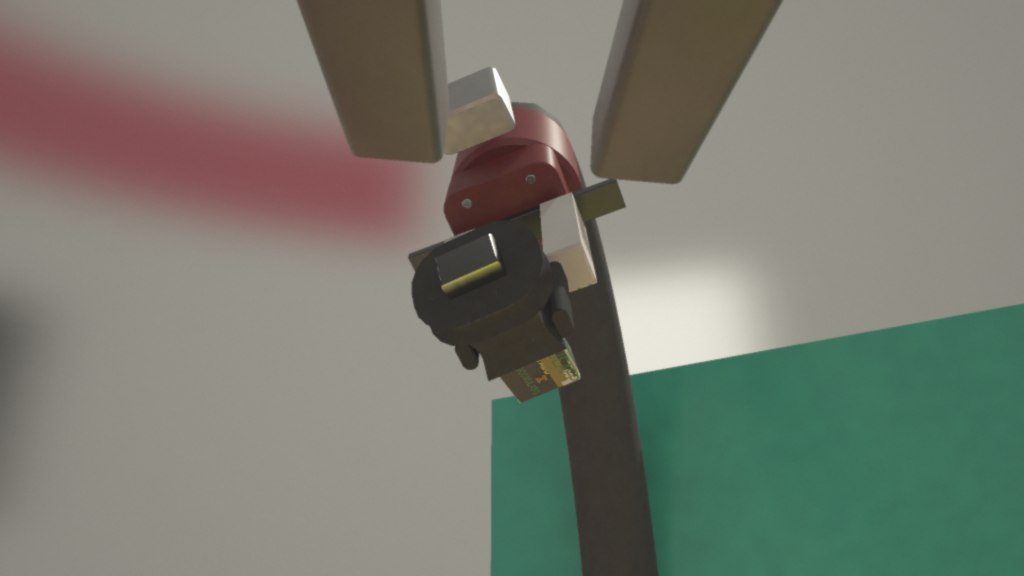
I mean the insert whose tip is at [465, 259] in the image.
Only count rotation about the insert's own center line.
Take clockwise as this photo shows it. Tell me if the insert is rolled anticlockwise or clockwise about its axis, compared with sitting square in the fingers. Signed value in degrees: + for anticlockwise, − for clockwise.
+4
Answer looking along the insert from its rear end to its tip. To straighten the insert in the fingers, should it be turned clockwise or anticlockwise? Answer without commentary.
Anticlockwise
